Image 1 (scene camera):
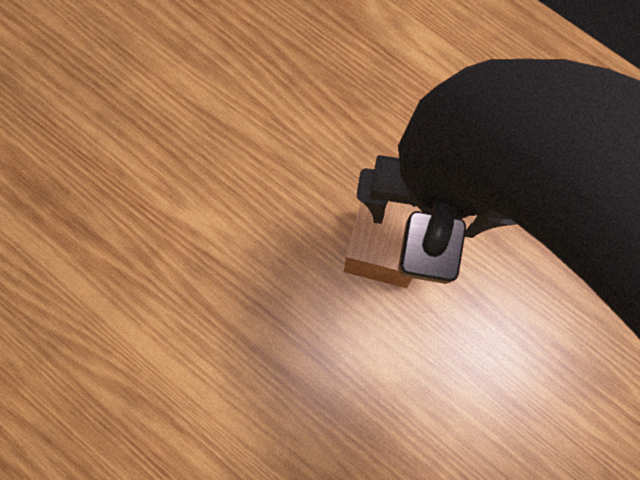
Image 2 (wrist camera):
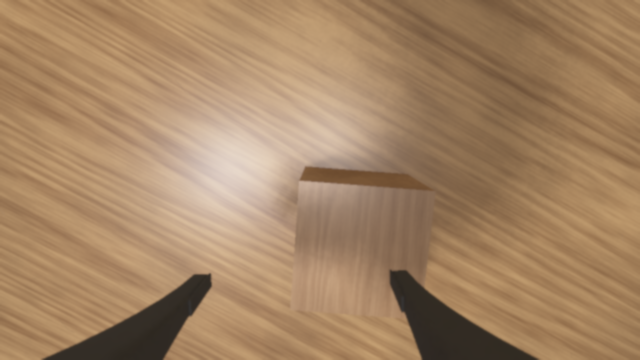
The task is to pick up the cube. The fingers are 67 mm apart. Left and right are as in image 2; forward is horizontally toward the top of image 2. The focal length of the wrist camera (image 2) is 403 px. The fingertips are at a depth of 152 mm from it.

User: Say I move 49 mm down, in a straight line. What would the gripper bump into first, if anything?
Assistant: The cube
